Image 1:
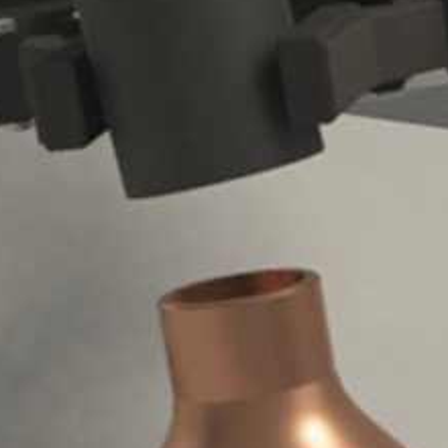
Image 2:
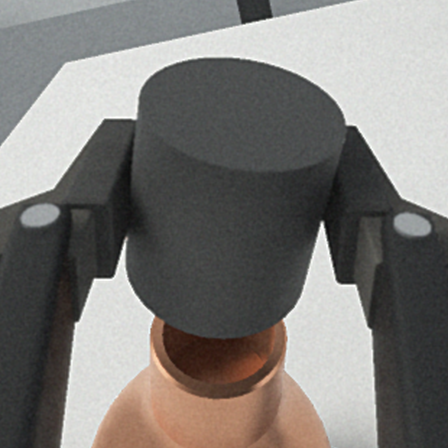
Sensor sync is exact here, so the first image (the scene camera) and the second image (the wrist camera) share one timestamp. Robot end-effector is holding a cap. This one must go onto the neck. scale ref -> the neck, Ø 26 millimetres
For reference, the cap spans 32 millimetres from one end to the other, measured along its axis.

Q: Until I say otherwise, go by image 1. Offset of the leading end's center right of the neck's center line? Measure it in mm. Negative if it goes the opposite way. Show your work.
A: Leading end at (226, 174), neck at (238, 286)
Gap along the axis ≈ 17.8 mm
Pushed straight on, it lands at (245, 285)
Its miss has a component of 7.1 px right
Scale that way ≈ 6.42 px/mm
Offset = 7.1 / 6.42 = 1.1 mm
Answer: +1.1

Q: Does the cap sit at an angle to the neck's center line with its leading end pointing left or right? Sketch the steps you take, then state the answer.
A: Leading end at (226, 174)
20 mm back along its center line: (193, 48)
If it were straight, that would be at (204, 47)
The difference has a component of 10.1 px left
At about 6.52 px/mm, that's 10.1 / 6.52 = 1.5 mm
Its rear end leans asin(1.5 / 20) = 4° that way, so its leading end points right
Answer: Right

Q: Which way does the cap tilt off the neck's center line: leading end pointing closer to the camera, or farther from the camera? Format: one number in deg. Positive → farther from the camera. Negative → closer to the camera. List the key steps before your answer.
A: If it were straight, the cap would be seen about 82° from end-on
It's seen about 86° from end-on
Its rear end leans 86 - 82 = 4° farther from the camera, so its leading end points closer to the camera
Answer: -4

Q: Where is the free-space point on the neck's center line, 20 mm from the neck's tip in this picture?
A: (216, 161)

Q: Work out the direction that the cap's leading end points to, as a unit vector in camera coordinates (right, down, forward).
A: [0.23, 0.96, 0.17]

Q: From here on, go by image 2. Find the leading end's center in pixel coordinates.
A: (216, 257)

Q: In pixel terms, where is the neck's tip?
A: (219, 330)

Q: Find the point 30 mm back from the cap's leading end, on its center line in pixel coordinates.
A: (242, 114)

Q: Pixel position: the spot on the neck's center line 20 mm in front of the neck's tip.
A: (223, 247)

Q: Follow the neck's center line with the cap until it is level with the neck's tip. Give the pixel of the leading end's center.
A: (213, 330)
